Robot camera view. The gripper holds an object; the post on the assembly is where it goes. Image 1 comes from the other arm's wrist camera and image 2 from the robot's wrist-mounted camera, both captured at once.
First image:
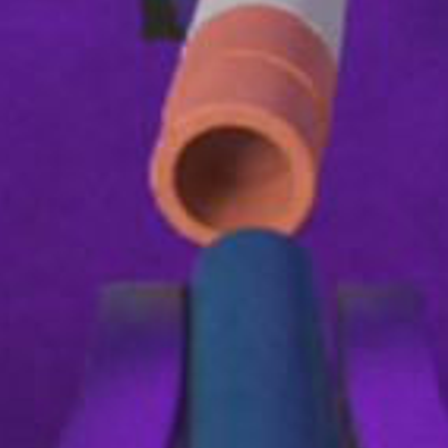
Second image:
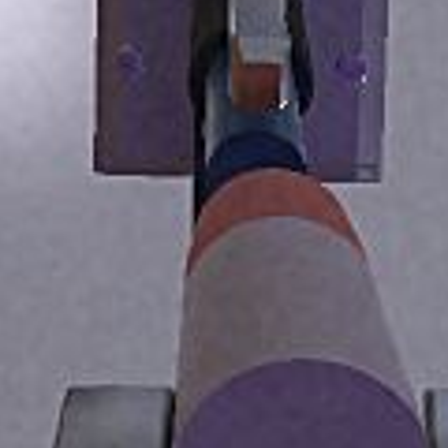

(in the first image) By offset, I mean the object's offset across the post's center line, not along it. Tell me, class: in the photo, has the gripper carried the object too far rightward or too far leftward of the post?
It has carried it too far leftward.

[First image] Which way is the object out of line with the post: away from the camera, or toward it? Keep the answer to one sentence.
It is out of line toward the camera.

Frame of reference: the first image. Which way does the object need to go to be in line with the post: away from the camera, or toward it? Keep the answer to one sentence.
It needs to go away from the camera.

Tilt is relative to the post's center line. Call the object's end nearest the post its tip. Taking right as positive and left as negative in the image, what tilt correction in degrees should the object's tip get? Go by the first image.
6°

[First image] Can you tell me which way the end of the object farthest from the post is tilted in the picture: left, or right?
Right
